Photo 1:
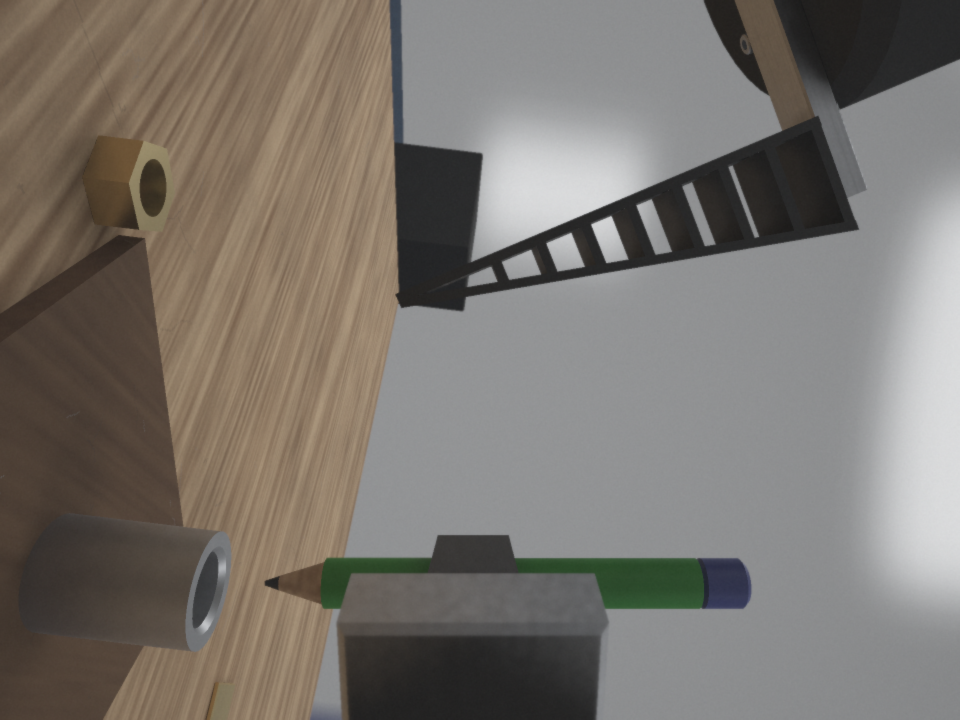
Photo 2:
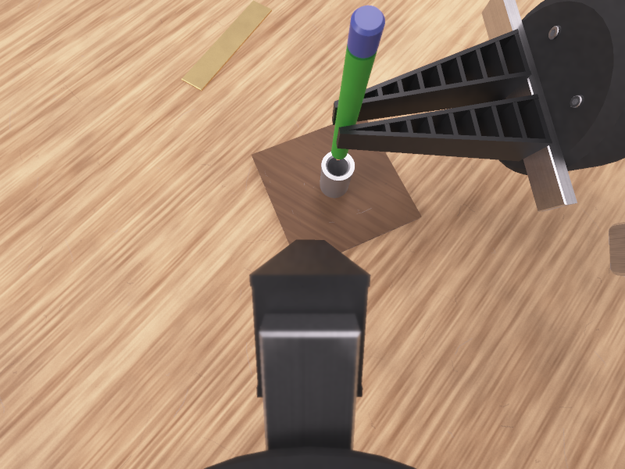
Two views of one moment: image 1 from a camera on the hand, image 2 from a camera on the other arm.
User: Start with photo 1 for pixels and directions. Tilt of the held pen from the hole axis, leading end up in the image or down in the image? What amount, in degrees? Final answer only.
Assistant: 6 degrees down

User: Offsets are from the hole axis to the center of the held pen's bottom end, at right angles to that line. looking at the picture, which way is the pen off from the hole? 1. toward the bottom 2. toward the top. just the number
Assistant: 2

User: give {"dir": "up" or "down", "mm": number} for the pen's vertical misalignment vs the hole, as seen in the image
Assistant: {"dir": "up", "mm": 3}

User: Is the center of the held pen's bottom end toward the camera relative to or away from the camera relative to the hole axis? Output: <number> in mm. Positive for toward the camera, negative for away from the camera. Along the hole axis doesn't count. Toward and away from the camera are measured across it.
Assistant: 0
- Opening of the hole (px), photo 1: (210, 590)
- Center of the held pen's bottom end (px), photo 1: (265, 583)
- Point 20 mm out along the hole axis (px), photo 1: (305, 601)
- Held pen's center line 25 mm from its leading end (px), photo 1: (384, 583)
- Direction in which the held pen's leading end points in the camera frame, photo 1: [-1.00, 0.00, -0.01]
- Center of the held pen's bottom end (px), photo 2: (337, 160)
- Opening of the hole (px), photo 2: (338, 165)
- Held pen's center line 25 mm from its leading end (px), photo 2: (341, 142)
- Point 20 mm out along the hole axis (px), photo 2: (341, 149)
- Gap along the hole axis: 11 mm
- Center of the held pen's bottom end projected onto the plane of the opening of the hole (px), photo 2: (336, 168)
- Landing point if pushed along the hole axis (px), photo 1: (213, 576)

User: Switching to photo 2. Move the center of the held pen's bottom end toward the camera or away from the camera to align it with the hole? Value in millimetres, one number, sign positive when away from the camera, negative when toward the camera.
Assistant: 2

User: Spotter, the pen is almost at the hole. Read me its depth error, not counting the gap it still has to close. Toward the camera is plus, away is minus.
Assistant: +2 mm
